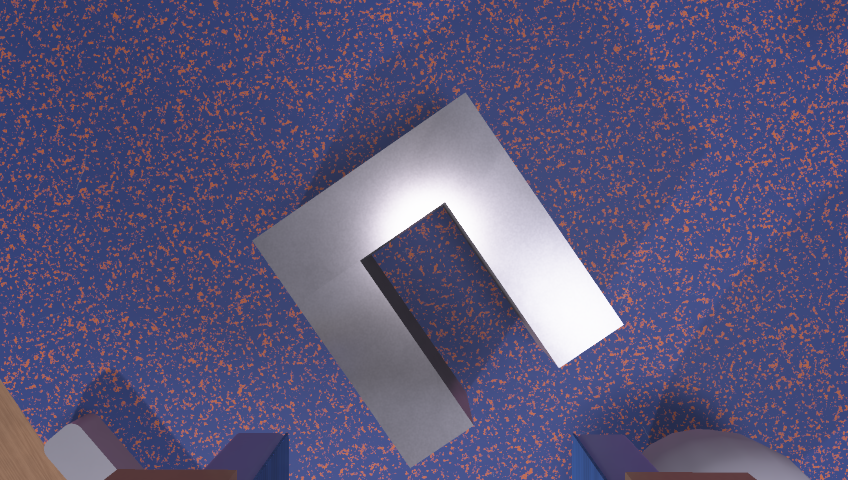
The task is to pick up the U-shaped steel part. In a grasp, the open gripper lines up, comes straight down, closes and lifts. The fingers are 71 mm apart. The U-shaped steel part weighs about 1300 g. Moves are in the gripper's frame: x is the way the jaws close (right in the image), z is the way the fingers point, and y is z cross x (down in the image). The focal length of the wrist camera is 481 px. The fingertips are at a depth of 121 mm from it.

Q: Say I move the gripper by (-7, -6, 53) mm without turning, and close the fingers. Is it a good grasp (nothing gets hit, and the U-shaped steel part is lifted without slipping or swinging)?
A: No.

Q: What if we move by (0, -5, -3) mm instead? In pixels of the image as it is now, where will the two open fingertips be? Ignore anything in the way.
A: (285, 456) and (576, 458)

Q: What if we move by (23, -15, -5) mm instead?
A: (377, 420) and (674, 421)

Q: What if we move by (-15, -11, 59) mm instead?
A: (295, 362) and (485, 363)
